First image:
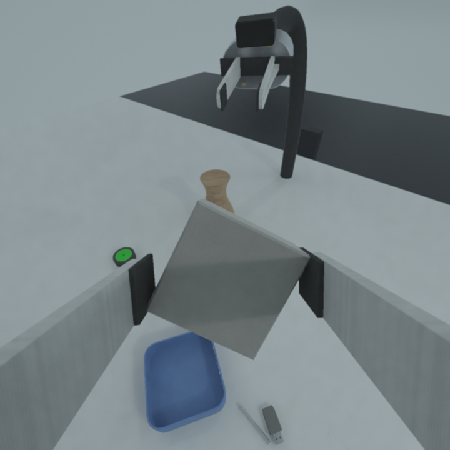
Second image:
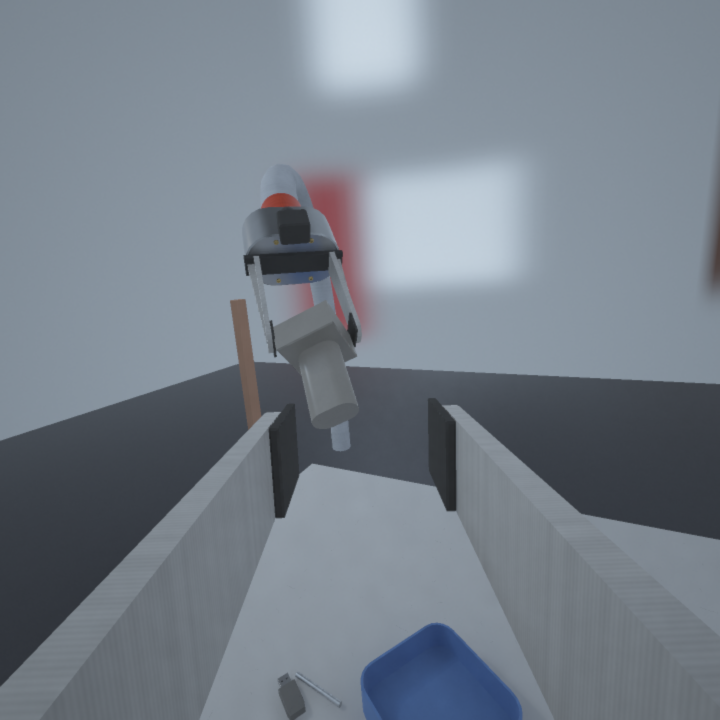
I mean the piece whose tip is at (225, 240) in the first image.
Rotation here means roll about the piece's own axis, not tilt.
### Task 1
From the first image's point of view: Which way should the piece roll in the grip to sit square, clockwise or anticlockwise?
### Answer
Anticlockwise

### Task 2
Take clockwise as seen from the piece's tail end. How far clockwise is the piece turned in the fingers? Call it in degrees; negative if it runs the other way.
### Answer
29

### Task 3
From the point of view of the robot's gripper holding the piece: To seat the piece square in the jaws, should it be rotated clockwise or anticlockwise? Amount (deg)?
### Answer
29° anticlockwise

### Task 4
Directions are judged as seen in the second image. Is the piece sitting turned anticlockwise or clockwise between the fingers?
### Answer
Anticlockwise
